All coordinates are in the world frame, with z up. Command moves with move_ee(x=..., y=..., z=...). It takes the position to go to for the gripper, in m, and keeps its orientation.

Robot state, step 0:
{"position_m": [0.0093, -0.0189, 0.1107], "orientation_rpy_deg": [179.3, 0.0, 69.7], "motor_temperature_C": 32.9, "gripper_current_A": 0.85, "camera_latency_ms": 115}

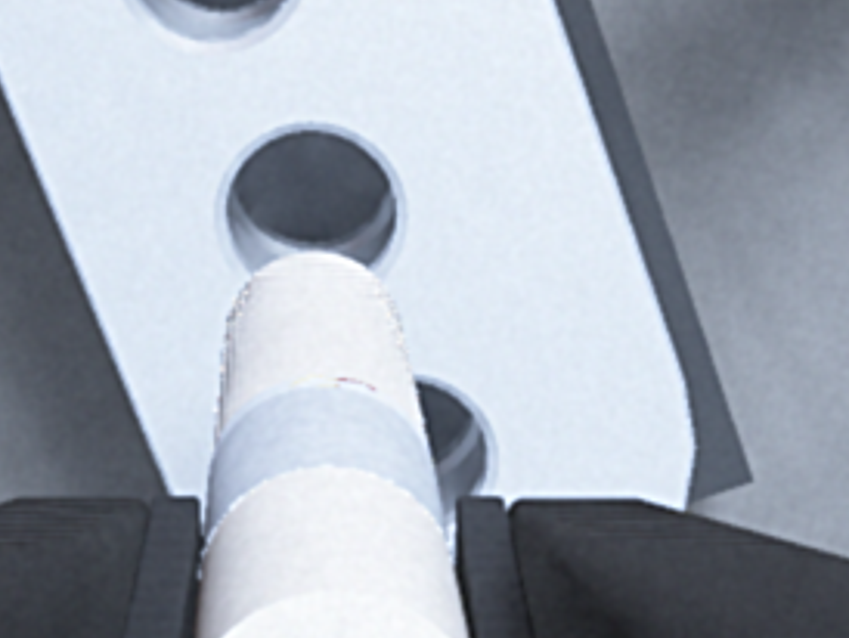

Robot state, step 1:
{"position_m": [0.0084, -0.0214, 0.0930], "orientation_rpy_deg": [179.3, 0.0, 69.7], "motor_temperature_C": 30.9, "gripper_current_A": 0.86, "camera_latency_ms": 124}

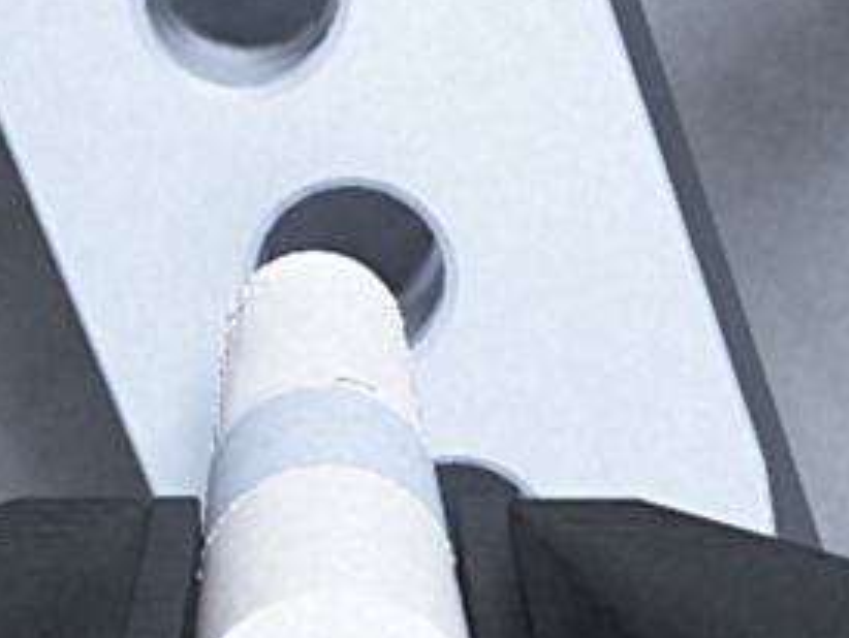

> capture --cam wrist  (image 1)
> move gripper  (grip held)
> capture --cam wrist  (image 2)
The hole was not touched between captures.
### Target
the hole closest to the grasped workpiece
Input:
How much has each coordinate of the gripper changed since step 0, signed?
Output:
[-0.0009, -0.0025, -0.0177]
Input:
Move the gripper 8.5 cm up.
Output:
move_ee(x=0.0084, y=-0.0214, z=0.1780)
